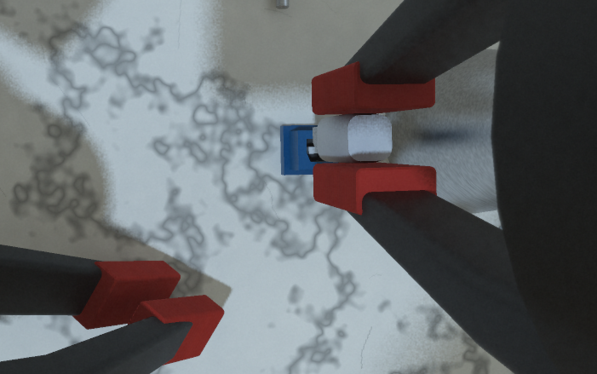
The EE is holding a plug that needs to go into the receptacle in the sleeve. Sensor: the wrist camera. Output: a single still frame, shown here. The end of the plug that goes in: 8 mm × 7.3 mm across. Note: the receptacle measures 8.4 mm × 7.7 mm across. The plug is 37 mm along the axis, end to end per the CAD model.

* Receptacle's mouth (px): (318, 150)
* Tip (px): (325, 139)
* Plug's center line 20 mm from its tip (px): (347, 138)
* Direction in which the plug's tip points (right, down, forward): [-0.20, -0.01, 0.98]
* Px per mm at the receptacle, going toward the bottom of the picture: 3.0
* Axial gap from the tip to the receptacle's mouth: 25.9 mm
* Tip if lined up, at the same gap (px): (342, 150)
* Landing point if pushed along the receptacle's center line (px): (303, 140)
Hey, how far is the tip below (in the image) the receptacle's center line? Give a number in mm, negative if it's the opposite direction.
-3.3
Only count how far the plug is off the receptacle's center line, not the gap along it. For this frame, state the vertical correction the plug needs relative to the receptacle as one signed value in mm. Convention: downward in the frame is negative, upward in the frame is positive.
-3.3 mm
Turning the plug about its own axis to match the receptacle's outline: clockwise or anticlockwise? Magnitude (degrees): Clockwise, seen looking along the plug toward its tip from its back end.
0°
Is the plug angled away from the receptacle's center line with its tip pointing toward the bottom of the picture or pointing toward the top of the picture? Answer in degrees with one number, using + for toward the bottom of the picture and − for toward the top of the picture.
0
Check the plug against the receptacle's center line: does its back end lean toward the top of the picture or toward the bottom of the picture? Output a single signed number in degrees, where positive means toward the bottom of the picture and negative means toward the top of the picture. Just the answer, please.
0
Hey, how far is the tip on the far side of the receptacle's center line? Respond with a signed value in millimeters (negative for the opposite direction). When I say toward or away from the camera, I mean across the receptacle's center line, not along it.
-5.2
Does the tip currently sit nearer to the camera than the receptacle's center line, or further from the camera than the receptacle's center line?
Nearer
